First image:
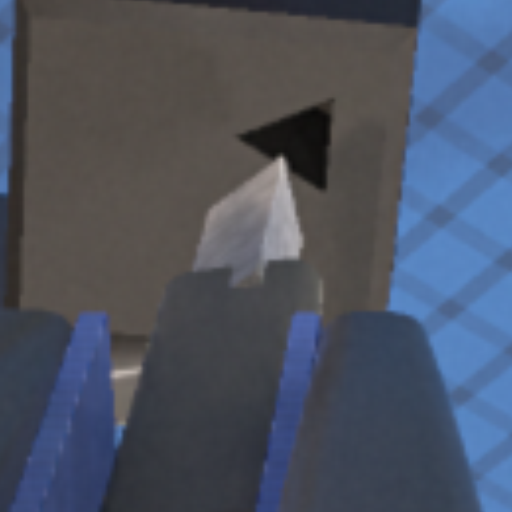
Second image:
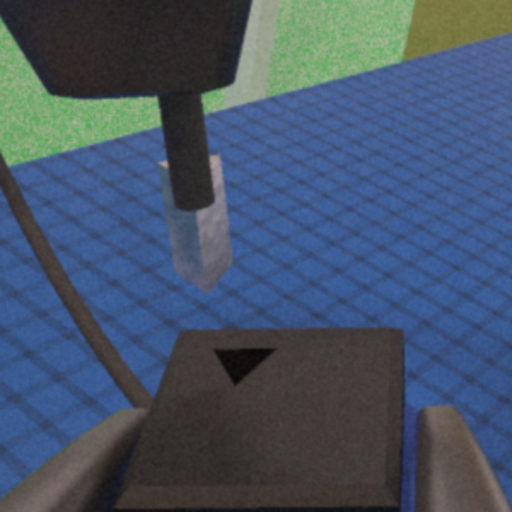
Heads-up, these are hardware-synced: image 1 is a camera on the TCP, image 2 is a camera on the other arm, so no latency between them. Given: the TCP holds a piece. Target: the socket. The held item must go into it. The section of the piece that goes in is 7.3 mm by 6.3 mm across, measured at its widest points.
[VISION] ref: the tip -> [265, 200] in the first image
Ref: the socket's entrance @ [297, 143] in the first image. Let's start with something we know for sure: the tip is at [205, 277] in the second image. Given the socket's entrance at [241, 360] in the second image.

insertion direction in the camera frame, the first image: [-0.02, -0.36, 0.93]
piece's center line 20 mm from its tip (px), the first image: [229, 355]
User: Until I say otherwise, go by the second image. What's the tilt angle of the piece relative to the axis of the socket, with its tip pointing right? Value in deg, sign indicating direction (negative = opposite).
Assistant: 0
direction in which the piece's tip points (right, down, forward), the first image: [-0.02, -0.36, 0.93]
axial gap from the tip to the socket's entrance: 14.3 mm
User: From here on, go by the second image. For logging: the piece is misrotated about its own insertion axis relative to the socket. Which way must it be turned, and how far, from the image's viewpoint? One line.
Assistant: clockwise 15 degrees
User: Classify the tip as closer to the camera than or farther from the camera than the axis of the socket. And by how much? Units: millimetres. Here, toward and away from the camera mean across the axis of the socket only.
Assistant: 0.4 mm closer
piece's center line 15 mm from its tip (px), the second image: [190, 171]
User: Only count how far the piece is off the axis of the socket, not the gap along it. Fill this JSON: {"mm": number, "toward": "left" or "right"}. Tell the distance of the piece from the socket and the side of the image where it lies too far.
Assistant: {"mm": 3.2, "toward": "left"}
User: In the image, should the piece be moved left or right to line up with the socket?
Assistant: Right
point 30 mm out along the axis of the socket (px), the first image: [251, 356]
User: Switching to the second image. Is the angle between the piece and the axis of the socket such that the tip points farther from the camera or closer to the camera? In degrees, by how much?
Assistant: 0°
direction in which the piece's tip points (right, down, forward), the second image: [0.01, 0.89, 0.46]
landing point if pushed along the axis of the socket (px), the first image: [286, 109]
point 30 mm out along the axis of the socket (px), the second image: [216, 161]
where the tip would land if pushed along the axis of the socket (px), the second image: [218, 366]
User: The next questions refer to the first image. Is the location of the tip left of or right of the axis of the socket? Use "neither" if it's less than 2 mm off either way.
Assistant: neither
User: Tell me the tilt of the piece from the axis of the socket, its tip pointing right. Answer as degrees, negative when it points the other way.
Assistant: 0
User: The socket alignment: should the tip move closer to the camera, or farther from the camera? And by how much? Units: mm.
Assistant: 2.8 mm farther
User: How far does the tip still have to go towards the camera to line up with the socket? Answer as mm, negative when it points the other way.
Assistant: -2.8
